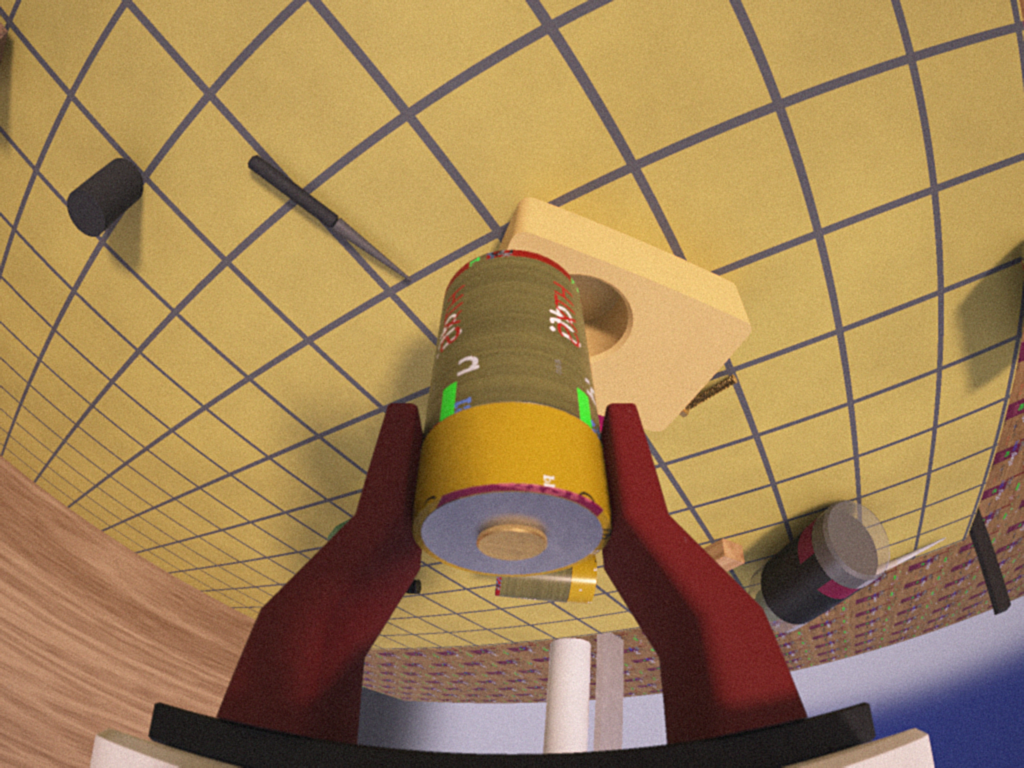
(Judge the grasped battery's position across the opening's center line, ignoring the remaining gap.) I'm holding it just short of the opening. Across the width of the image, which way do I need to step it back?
To the right.

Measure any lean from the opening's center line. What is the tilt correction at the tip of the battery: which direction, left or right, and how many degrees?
Right, 5.0°

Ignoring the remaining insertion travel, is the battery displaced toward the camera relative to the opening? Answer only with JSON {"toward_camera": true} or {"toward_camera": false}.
{"toward_camera": true}

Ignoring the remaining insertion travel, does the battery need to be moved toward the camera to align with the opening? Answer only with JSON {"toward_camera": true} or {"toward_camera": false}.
{"toward_camera": false}

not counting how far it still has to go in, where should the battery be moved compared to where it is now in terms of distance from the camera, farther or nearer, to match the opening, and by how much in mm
farther, 27 mm
